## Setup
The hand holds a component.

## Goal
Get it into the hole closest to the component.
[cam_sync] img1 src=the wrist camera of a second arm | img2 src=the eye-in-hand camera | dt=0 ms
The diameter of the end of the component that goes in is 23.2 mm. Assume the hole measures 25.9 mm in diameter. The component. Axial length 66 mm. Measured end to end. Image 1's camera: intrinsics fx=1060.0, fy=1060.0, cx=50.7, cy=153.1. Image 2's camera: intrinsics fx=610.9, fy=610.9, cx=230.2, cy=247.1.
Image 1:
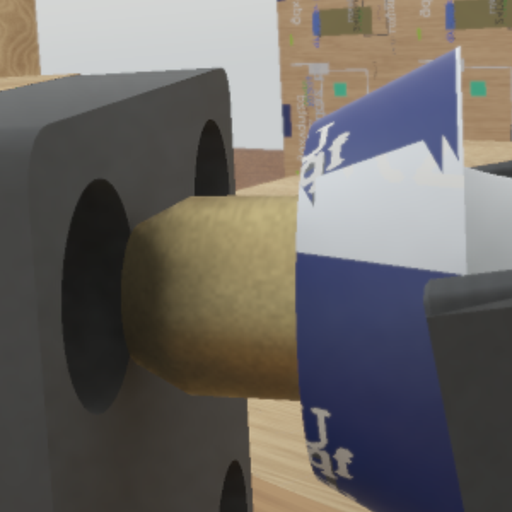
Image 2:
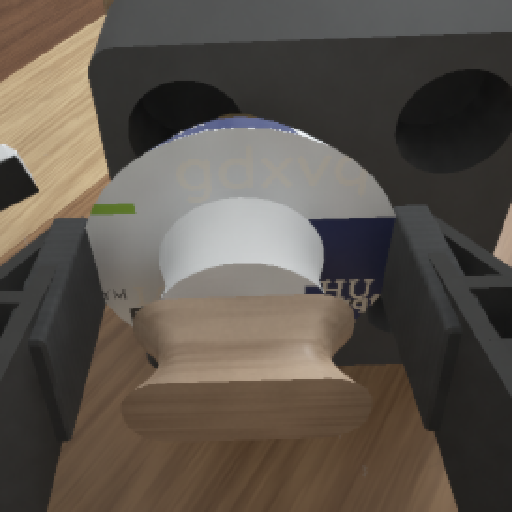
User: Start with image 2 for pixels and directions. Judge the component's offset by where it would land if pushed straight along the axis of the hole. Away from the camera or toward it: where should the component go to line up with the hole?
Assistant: Toward it

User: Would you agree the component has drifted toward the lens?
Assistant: No

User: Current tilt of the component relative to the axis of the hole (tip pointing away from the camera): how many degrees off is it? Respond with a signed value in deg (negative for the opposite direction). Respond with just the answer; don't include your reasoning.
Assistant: 0

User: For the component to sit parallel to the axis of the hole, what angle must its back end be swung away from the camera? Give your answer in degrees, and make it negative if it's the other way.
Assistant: 0

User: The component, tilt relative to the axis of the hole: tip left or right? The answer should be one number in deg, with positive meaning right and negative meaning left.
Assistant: 0

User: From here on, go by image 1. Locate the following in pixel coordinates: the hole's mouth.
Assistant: (102, 294)

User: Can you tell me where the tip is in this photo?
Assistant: (142, 293)

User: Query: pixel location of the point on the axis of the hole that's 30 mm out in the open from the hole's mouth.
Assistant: (385, 301)

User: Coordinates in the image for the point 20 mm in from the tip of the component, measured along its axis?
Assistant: (312, 297)

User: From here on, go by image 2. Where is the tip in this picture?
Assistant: (237, 146)

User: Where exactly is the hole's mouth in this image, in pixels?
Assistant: (187, 134)

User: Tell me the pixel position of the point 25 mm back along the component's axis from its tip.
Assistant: (240, 220)

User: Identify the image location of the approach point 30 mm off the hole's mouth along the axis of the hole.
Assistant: (180, 224)

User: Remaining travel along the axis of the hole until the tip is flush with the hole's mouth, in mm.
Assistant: 1 mm

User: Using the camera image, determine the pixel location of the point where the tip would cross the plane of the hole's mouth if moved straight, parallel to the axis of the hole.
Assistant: (237, 143)

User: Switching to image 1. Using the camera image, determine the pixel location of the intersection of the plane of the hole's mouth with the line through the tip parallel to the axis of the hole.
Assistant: (131, 293)

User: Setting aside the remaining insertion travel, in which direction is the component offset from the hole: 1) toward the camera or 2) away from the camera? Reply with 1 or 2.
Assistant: 2

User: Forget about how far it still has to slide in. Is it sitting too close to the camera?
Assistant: No

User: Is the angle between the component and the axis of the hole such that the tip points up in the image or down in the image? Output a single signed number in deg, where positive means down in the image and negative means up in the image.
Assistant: 0

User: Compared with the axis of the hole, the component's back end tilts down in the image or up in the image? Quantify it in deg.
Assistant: 0°
